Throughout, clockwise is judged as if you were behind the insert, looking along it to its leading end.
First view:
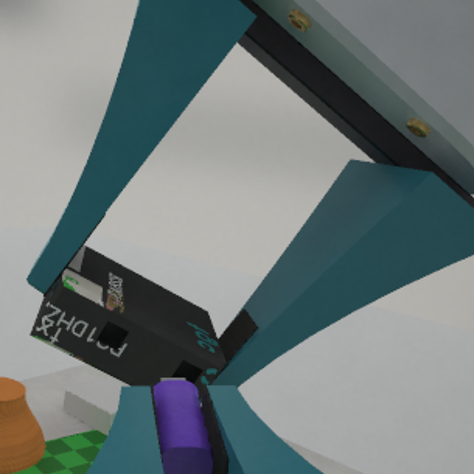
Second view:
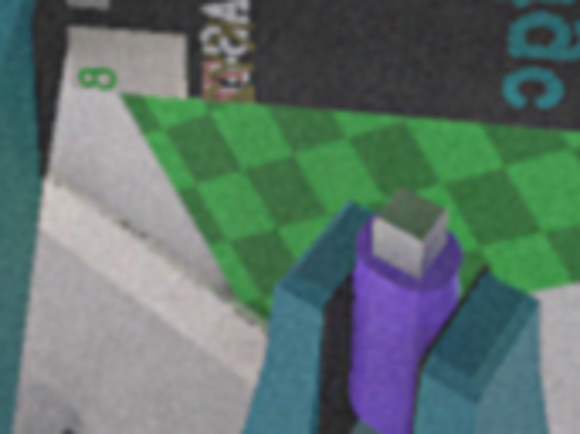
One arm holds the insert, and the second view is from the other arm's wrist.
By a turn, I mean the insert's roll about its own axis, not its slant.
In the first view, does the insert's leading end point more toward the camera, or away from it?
Away
